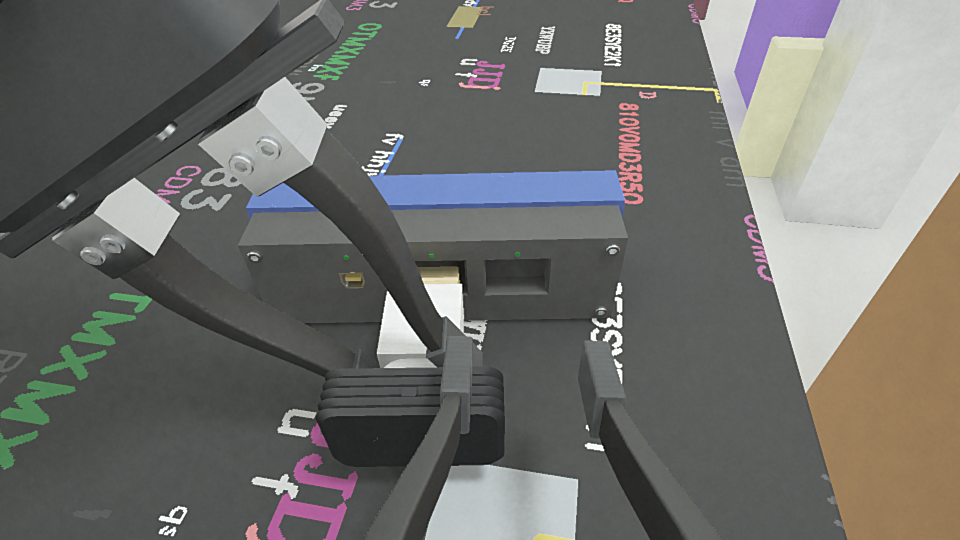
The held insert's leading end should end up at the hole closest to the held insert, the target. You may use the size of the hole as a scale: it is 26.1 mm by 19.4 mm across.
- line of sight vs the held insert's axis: 46°
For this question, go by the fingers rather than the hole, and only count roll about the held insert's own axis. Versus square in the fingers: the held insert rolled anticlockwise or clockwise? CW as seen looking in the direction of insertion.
clockwise
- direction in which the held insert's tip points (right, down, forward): [0.00, -0.70, 0.71]
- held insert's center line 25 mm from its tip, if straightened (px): (424, 329)
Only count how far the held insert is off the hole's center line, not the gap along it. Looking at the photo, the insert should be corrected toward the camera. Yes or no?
No
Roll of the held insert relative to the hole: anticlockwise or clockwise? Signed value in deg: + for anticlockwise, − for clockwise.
0
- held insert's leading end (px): (429, 282)
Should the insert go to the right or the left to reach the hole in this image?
The right
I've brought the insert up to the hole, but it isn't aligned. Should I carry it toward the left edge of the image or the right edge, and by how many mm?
The right edge, 2.2 mm
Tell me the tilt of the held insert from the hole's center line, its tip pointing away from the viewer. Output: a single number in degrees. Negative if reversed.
0
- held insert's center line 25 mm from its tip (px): (424, 329)
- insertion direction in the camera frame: [0.00, -0.70, 0.72]
